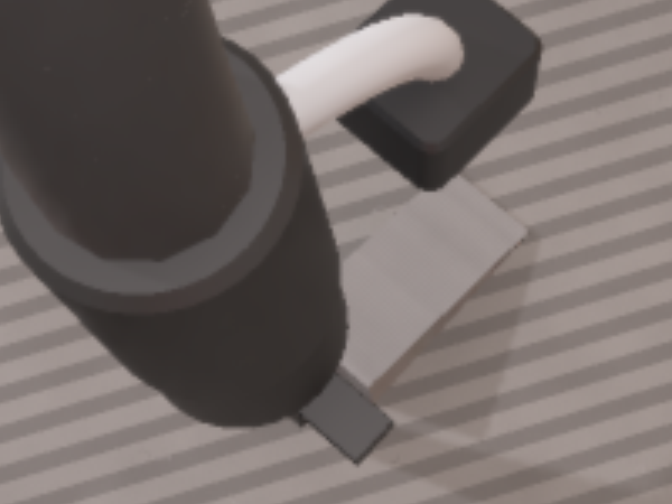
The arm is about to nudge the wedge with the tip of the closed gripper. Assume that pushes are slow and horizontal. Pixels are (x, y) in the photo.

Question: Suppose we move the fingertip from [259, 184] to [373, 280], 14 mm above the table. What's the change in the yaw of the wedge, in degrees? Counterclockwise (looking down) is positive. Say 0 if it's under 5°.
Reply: 0
